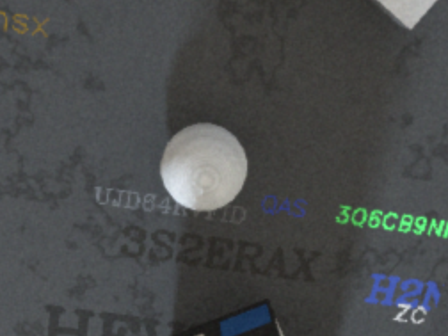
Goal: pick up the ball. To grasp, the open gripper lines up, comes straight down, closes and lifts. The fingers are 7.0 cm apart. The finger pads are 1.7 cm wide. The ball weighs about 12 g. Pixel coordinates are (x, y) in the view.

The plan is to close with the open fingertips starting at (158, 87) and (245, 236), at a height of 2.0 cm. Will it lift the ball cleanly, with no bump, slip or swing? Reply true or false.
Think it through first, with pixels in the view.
Way in: clear.
The fingers overlap it by 1.5 cm from their tips.
Width at the pads: 3.2 cm
Once gripped, the pads press on it about 10° from head-on.
Weight: about 12 g
Center of mass: (203, 167), 0.1 cm horizontally from the middle of where it's gripped
The pads can hold that.
Answer: true
